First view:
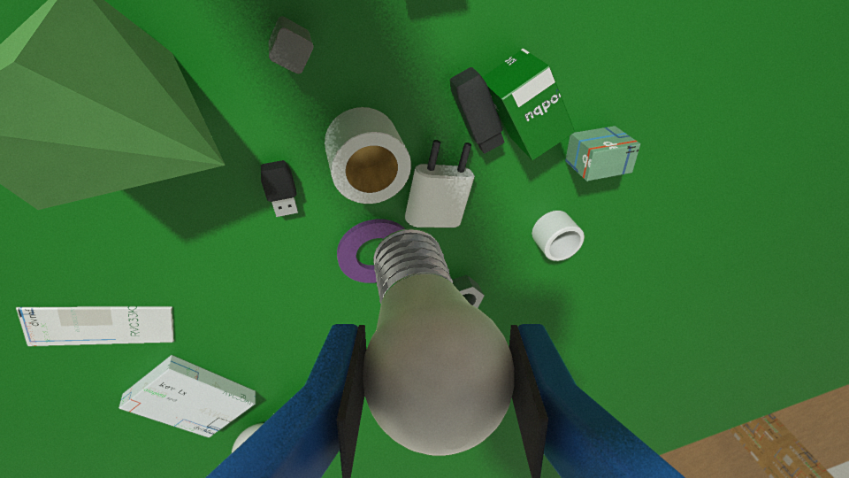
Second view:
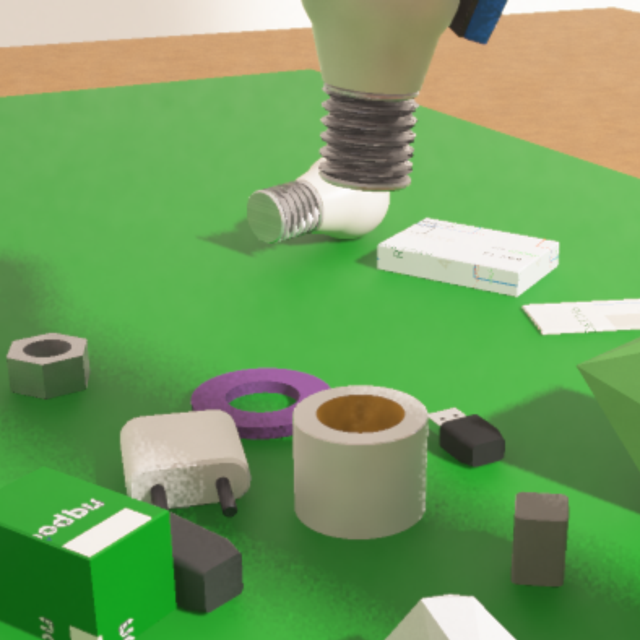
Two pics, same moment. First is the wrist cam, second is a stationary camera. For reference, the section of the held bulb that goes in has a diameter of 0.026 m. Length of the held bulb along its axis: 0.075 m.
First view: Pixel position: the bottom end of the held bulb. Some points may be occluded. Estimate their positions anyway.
(406,254)

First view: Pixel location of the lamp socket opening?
(372,170)

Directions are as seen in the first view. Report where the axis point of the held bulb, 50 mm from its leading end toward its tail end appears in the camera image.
(435,362)

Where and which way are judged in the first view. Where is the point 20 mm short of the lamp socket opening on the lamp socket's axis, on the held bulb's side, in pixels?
(379,190)

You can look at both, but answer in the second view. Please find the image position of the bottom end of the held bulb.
(364,180)

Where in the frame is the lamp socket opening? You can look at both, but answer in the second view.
(360,413)

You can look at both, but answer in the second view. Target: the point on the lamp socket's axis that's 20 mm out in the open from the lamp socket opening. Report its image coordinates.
(360,351)

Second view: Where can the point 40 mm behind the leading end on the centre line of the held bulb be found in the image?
(375,29)

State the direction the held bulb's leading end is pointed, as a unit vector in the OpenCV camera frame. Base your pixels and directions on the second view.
[-0.11, 0.92, 0.39]

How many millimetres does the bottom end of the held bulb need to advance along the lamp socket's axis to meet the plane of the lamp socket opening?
72 mm

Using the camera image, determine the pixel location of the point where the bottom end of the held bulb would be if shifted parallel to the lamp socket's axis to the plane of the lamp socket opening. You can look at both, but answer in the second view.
(364,417)

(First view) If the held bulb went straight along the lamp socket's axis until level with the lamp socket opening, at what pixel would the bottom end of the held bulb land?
(372,164)

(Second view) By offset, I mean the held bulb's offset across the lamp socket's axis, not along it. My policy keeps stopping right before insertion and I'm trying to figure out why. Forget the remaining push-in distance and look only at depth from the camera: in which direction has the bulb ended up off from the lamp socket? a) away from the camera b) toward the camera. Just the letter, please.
b

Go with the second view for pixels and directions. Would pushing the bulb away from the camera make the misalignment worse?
No

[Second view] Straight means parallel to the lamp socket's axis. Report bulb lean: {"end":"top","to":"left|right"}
{"end":"top","to":"right"}

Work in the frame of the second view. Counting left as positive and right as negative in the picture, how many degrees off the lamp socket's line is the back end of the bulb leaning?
-3.9°

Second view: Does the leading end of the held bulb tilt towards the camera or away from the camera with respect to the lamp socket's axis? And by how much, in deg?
towards, 1.5 degrees

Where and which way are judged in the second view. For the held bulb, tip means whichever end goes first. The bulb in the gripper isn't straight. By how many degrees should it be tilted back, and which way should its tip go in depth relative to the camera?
1.5°, tip away from the camera

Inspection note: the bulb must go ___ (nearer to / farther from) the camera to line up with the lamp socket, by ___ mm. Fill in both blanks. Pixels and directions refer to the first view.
Farther from, 3 mm

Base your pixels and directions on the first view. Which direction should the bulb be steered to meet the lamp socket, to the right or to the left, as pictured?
It should be steered to the left.

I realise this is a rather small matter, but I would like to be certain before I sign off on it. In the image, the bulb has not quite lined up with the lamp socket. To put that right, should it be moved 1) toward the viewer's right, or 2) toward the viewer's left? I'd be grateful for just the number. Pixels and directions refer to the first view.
2
